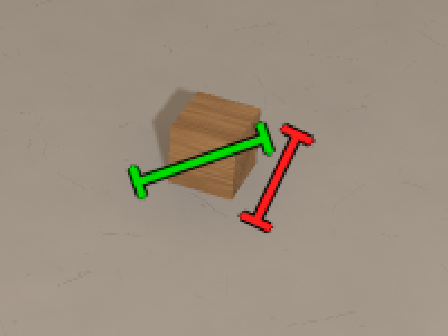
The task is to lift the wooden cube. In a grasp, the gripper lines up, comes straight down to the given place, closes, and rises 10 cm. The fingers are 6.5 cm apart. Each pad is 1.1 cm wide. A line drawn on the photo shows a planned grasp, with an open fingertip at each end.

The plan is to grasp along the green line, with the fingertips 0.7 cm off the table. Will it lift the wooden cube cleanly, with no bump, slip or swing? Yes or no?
Yes
